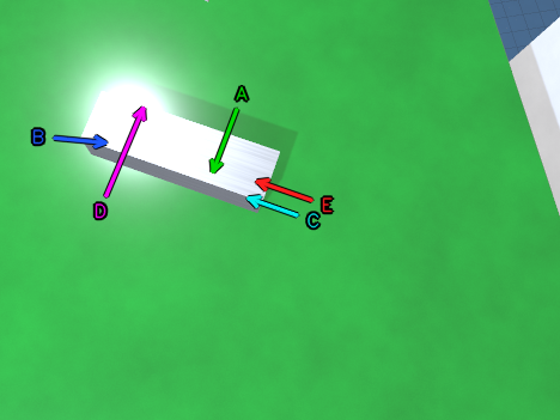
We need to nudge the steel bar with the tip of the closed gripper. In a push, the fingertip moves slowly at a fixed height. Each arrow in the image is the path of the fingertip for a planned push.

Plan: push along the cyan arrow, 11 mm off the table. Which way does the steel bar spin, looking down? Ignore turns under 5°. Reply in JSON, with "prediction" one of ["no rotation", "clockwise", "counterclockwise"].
{"prediction": "no rotation"}
